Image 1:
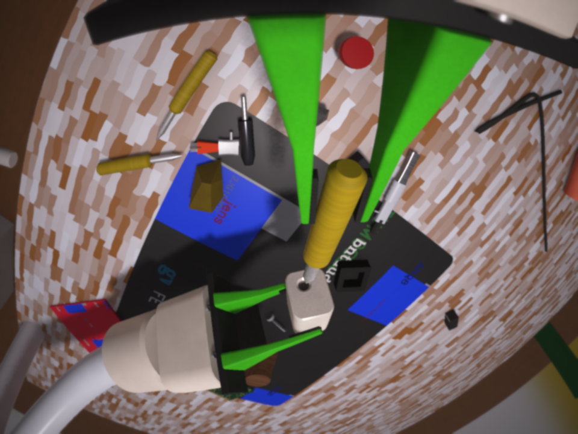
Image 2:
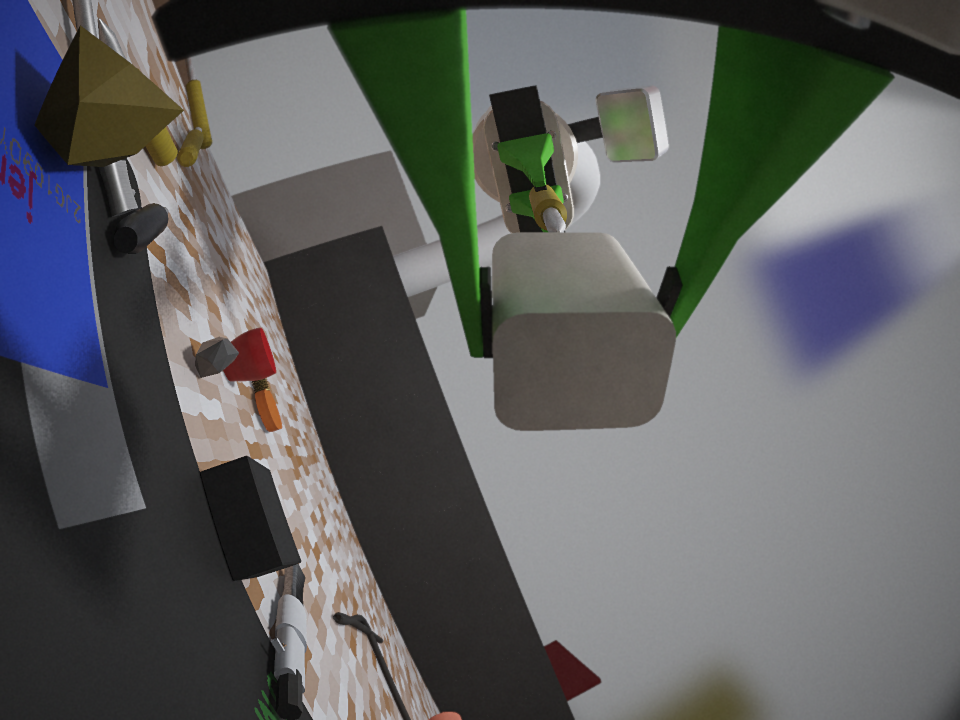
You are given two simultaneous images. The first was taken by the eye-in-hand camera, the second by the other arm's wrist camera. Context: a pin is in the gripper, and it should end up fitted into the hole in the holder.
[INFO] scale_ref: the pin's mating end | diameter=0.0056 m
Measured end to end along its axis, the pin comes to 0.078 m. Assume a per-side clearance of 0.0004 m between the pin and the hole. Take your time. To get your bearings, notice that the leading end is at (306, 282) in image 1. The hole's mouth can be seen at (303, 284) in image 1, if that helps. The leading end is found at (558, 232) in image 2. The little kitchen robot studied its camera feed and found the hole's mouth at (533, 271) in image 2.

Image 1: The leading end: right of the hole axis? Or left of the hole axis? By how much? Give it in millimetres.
1.3 mm right
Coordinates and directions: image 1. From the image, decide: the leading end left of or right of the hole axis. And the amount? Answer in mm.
1.3 mm right
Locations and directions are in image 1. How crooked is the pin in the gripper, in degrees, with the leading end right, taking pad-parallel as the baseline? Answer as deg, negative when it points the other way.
-7
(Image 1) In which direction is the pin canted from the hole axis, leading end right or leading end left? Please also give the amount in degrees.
7° left
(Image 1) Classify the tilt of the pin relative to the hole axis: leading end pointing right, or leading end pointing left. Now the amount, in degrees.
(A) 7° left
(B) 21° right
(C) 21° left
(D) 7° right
A
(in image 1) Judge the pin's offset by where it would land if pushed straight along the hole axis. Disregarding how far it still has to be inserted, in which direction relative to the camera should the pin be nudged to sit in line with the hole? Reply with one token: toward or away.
away
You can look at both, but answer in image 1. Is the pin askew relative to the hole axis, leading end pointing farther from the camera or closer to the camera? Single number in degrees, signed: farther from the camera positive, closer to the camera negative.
0
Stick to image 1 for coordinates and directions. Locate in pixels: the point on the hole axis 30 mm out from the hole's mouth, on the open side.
(305, 261)
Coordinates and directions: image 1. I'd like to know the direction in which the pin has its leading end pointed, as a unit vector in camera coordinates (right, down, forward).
[-0.09, 0.56, 0.82]
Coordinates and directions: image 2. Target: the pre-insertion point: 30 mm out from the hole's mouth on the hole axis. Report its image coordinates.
(525, 231)
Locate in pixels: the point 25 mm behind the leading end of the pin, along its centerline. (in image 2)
(551, 216)
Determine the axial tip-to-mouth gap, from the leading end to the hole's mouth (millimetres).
24.8
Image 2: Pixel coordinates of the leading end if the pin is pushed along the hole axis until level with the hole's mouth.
(572, 265)
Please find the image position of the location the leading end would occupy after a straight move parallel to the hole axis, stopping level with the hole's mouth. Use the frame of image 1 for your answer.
(304, 299)
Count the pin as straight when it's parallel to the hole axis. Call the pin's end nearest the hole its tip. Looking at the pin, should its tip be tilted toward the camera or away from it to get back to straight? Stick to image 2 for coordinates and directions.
away
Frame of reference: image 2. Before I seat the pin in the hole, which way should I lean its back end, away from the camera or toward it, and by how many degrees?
Toward the camera, by 7 degrees.
